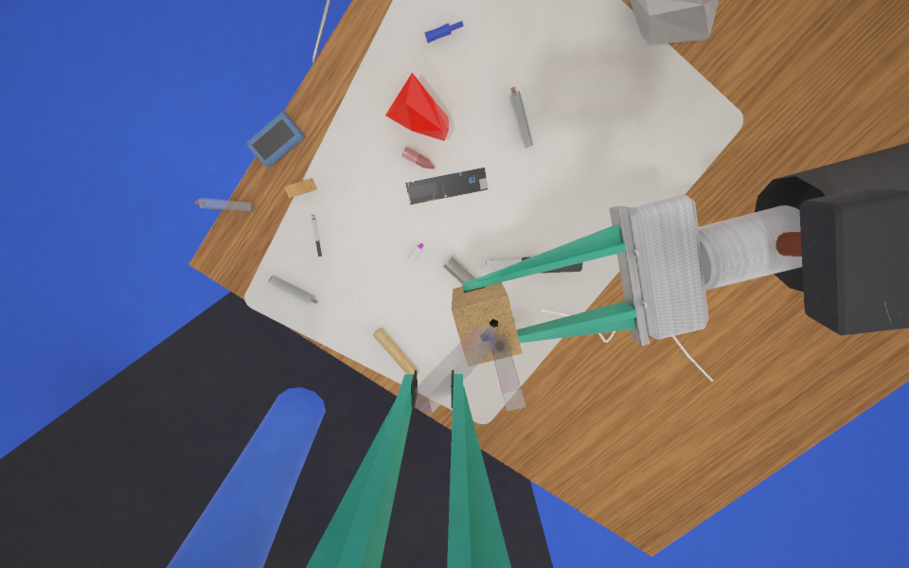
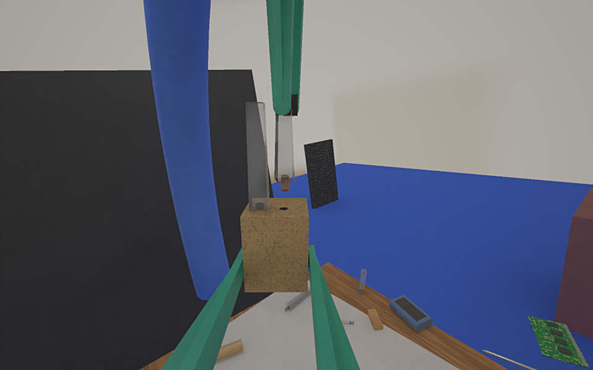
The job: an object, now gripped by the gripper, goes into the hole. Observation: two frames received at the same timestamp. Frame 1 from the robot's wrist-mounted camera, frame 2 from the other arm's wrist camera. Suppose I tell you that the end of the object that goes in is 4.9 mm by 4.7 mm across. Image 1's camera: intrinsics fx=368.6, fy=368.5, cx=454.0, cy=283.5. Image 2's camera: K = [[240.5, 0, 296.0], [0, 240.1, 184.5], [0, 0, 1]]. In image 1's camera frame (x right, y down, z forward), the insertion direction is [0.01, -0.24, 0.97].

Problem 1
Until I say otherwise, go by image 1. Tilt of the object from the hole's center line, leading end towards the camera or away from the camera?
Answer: towards
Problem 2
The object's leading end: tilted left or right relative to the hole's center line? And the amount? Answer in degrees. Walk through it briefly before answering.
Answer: Leading end at (491, 329)
50 mm back along its center line: (442, 381)
If it were straight, that would be at (501, 373)
The difference has a component of 61.7 px left
At about 2.3 px/mm, that's 61.7 / 2.3 = 26.8 mm
Its tail end leans asin(26.8 / 50) = 32° that way, so its leading end points right
=> 32° right
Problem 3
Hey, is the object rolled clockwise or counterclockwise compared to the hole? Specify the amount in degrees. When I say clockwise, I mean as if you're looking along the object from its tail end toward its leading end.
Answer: Unclear from this view: probably between 27° clockwise and 1° counterclockwise. I'd look again from closer, or from another side.
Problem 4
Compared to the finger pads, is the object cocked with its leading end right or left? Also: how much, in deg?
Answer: 31° right
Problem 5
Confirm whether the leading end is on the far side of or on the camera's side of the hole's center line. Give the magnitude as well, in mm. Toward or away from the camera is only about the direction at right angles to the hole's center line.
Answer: 0.7 mm to the camera's side
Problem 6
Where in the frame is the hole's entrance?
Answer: (493, 323)
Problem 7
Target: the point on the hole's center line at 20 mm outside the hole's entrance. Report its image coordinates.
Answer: (497, 336)
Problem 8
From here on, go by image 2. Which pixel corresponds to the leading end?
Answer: (285, 190)
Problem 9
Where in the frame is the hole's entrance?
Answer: (283, 208)
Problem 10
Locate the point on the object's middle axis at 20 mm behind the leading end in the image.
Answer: (284, 159)
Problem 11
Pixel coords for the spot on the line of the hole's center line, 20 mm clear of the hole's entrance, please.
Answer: (283, 175)
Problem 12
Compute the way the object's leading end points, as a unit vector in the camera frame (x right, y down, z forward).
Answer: [0.03, 0.95, -0.31]
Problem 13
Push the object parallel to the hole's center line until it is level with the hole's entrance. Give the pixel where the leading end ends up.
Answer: (285, 207)
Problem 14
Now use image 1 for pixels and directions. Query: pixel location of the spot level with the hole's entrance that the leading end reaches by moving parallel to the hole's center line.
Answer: (490, 323)
